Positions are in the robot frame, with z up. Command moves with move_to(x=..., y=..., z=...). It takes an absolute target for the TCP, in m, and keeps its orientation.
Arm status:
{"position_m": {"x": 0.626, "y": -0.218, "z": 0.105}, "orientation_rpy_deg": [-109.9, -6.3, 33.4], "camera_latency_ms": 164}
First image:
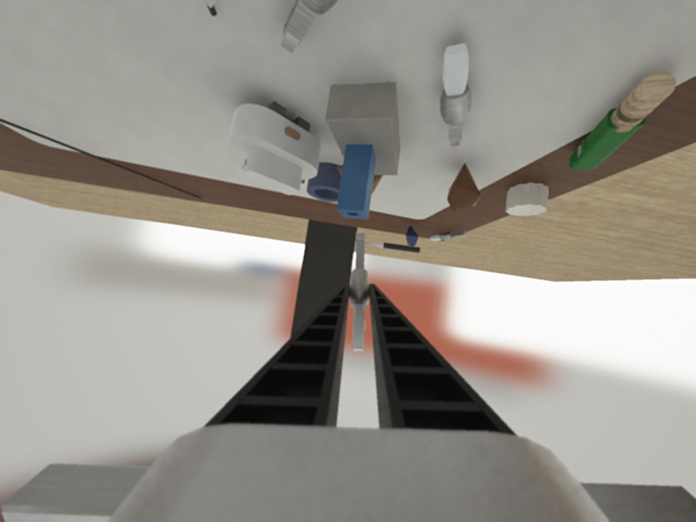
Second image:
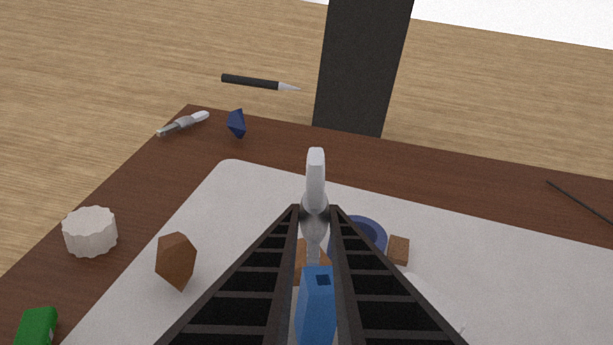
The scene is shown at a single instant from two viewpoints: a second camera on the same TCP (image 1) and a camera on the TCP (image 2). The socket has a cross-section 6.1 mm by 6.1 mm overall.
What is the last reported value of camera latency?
164 ms

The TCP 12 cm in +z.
move_to(x=0.626, y=-0.218, z=0.225)
